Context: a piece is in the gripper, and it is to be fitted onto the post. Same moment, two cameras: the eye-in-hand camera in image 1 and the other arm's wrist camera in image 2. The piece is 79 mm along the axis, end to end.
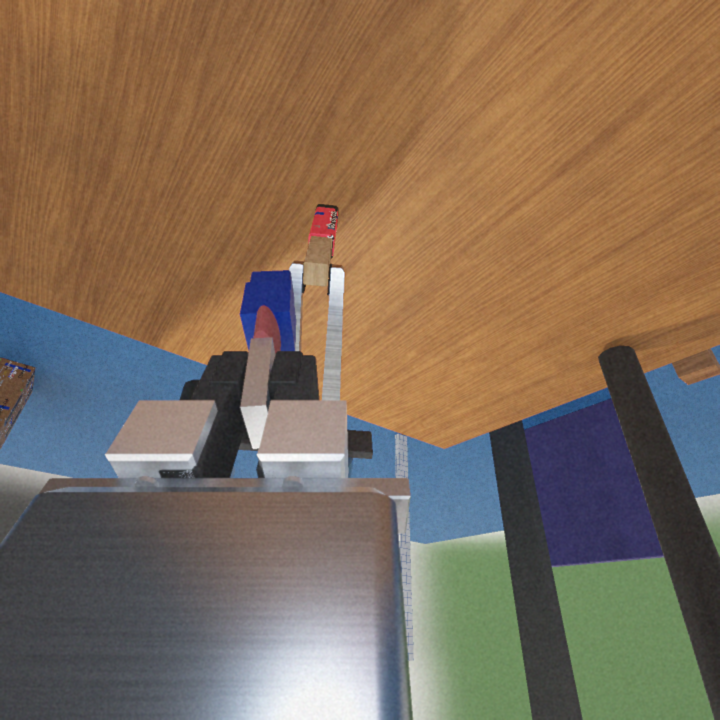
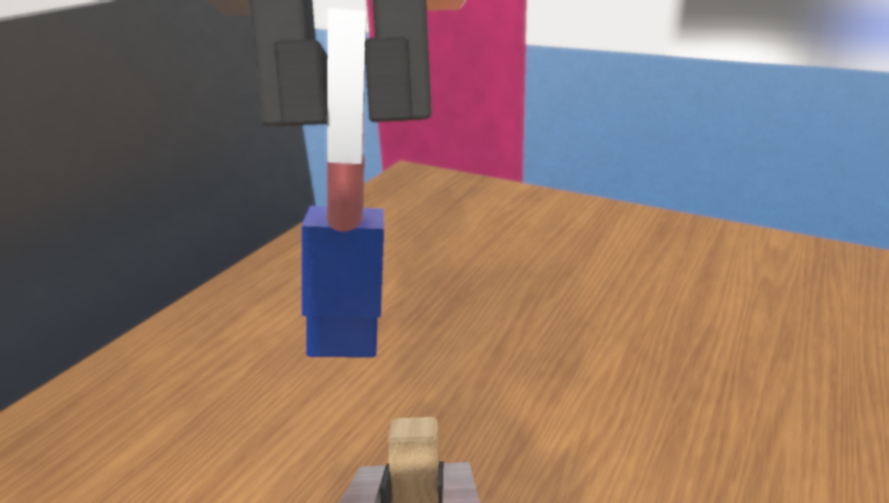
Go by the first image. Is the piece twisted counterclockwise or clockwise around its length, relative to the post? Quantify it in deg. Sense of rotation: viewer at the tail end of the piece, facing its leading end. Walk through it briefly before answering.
Across its leading end, its midline runs from [254, 288] to [293, 286]
Matched to the post, that would run from [254, 286] to [293, 288]
So it's rolled about 6° counterclockwise
=> Counterclockwise, 6°
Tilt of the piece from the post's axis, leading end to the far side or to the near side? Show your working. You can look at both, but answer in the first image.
If it were straight, the piece would be seen about 30° from end-on
It's seen about 33° from end-on
Its tail end leans 33 - 30 = 3° to the far side, so its leading end points to the near side
=> Near side
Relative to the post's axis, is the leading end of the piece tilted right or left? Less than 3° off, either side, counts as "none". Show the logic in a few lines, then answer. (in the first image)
Leading end at [273, 287]
50 mm back along its center line: [265, 364]
If it were straight, that would be at [249, 353]
The difference has a component of 17.9 px right
At about 2.9 px/mm, that's 17.9 / 2.9 = 6.2 mm
Its tail end leans asin(6.2 / 50) = 7° that way, so its leading end points left
=> Left
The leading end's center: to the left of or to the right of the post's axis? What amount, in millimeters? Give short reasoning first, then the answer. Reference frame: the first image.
Leading end at [273, 287], post at [315, 275]
Gap along the axis ≈ 22.4 mm
Pushed straight on, it lands at [281, 266]
Its miss has a component of 35.3 px left
Scale that way ≈ 2.06 px/mm
Offset = 35.3 / 2.06 = 17.1 mm
=> Left, 17.1 mm
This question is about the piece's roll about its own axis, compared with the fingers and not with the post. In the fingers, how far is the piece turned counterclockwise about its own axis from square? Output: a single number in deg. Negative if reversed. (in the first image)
0
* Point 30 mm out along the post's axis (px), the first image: [309, 305]
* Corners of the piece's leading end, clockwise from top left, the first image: [250, 271], [290, 269], [295, 302], [257, 303]
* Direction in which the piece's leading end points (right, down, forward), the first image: [-0.10, -0.68, 0.73]
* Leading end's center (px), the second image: [342, 343]
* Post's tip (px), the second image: [412, 427]
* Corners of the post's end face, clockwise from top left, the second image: [393, 418], [433, 416], [433, 436], [390, 437]
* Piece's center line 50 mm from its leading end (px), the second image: [346, 146]
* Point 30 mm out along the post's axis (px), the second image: [406, 315]
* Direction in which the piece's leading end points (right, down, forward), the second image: [-0.06, 0.96, 0.29]
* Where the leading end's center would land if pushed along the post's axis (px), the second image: [349, 424]
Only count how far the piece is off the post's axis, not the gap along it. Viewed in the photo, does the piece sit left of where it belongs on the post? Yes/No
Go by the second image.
Yes
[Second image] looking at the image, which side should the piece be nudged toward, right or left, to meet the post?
right
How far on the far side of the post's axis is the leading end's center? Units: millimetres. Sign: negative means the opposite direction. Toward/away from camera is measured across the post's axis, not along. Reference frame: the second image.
5.3
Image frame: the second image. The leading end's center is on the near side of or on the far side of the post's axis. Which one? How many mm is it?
Far side, 5.3 mm
